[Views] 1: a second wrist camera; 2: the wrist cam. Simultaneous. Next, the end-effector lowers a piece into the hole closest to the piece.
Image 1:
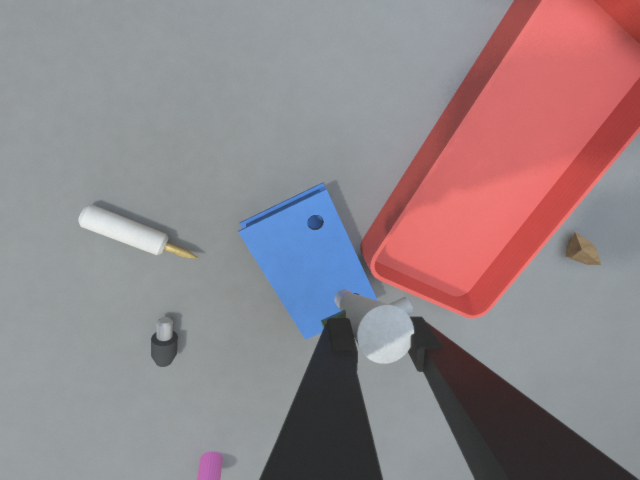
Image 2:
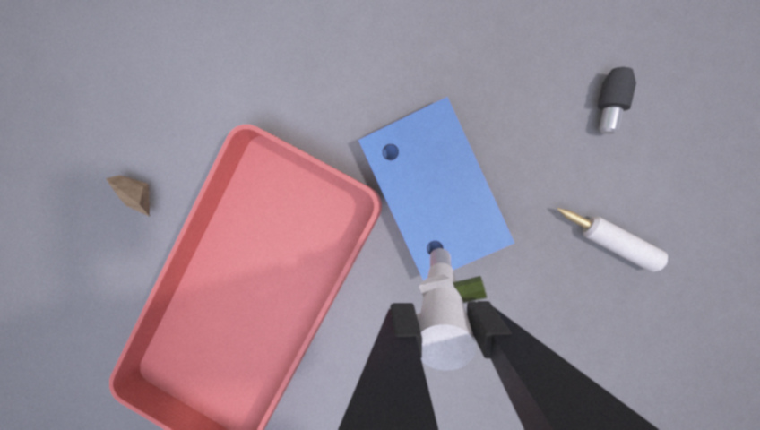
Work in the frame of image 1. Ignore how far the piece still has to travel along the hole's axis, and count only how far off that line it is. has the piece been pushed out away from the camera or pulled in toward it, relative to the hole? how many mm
pushed out away from the camera, 6 mm
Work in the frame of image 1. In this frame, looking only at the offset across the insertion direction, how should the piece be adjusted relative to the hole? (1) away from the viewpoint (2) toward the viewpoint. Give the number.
2
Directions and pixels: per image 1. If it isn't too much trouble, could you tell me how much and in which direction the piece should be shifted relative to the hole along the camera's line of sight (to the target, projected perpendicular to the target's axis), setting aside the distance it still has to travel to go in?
6 mm toward the camera
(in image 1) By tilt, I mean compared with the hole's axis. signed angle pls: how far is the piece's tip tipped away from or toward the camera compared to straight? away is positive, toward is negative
+21°
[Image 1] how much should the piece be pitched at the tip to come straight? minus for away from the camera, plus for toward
+21°
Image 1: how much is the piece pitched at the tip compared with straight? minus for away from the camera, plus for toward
-21°
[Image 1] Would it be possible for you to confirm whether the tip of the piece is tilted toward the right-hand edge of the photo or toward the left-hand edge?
It is tilted toward the left-hand edge.
